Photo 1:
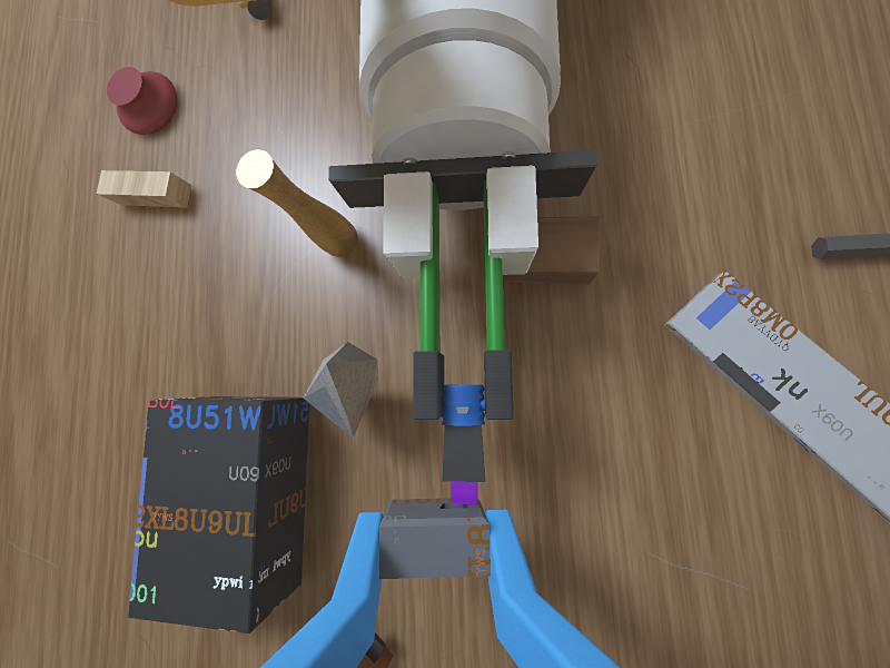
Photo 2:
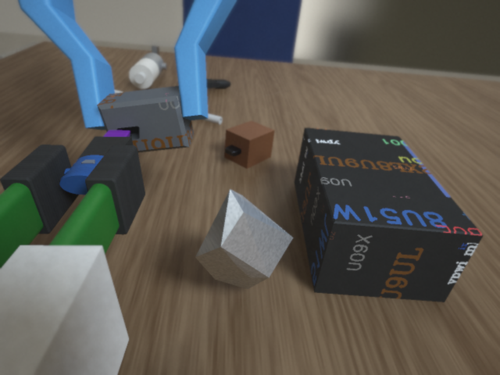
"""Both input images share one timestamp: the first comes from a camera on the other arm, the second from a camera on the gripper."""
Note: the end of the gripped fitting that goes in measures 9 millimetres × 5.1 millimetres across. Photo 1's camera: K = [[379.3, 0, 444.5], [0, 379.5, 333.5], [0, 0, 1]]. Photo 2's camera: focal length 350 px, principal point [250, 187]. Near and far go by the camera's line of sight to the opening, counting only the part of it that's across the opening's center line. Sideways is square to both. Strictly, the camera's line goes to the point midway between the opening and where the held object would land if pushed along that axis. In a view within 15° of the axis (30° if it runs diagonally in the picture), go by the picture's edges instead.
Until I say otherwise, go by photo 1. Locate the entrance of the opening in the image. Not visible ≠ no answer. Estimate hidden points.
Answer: [454, 505]
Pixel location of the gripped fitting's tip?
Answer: [464, 501]
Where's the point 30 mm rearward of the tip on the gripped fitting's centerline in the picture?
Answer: [463, 410]
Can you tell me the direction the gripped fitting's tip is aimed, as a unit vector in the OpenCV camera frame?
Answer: [0.01, 0.99, -0.12]
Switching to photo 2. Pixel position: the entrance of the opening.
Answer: [129, 133]
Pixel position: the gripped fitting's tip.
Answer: [120, 135]
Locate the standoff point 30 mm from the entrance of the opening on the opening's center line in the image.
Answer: [103, 168]
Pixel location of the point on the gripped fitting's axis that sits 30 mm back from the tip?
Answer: [92, 171]
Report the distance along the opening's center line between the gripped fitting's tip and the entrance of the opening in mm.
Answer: 1.1 mm
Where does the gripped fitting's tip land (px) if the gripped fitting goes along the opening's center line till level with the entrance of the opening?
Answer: [121, 134]
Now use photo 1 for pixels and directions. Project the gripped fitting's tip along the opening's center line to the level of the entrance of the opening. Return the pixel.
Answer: [464, 505]
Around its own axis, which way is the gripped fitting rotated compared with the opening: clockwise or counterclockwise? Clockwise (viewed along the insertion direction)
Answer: Clockwise
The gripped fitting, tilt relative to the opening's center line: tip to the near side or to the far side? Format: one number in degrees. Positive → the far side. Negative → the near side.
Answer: 0.0
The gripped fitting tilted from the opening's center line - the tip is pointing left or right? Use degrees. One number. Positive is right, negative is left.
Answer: 0.0
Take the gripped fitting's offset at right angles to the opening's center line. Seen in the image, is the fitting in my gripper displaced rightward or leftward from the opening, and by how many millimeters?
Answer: Rightward, 3.5 mm
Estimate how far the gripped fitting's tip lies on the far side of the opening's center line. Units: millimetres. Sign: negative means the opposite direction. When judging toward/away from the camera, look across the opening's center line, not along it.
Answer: +0.3
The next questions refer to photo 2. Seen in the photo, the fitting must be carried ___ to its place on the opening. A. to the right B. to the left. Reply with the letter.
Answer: A
